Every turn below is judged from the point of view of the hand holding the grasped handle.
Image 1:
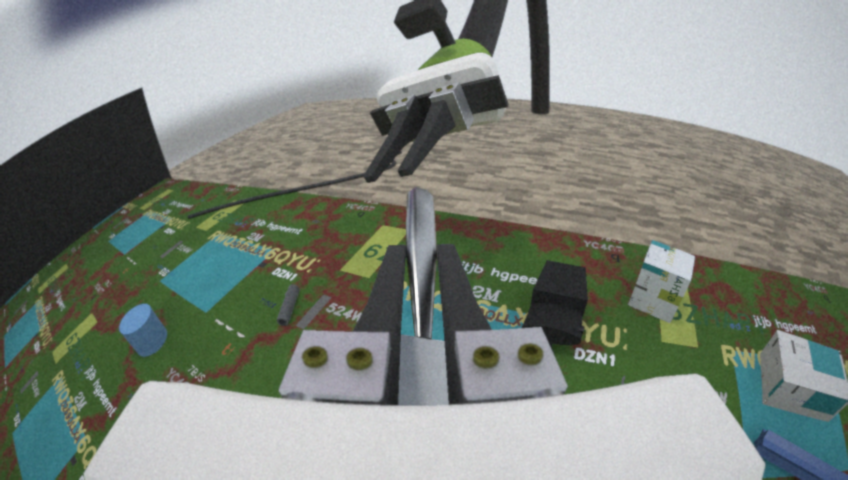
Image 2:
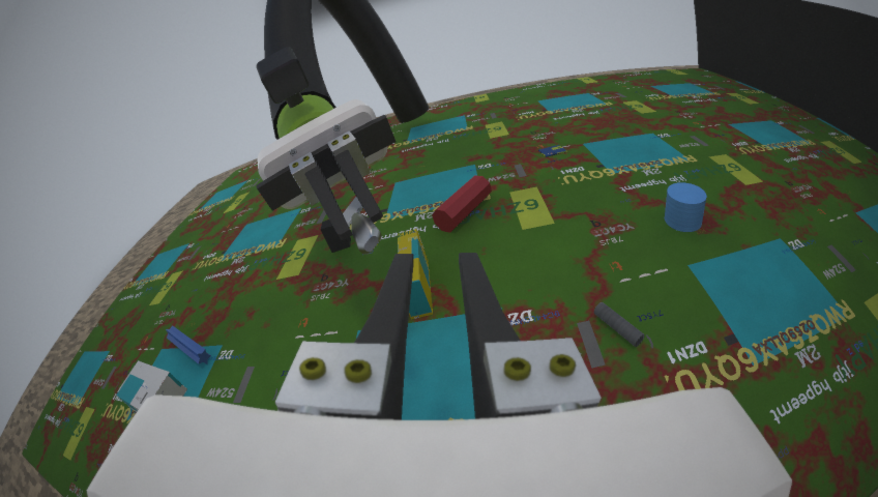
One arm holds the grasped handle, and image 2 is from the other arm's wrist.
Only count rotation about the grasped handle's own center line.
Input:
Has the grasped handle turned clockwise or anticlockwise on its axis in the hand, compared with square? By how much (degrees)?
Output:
23 deg clockwise
